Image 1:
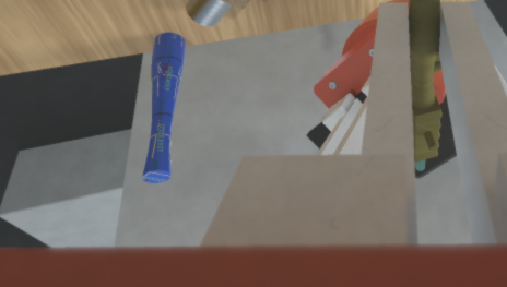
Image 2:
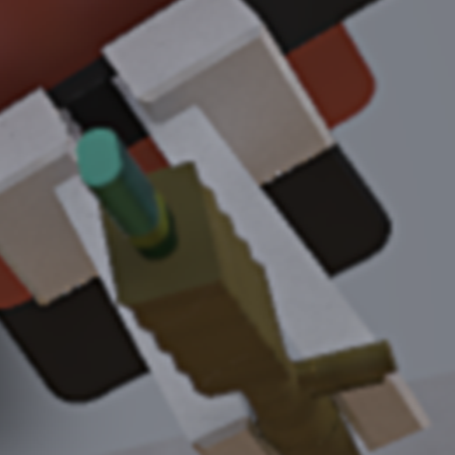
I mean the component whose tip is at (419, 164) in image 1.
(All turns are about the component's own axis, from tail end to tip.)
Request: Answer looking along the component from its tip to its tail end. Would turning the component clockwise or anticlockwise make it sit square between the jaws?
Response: Anticlockwise
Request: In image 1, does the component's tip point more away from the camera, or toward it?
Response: Away
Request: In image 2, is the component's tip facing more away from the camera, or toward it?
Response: Toward
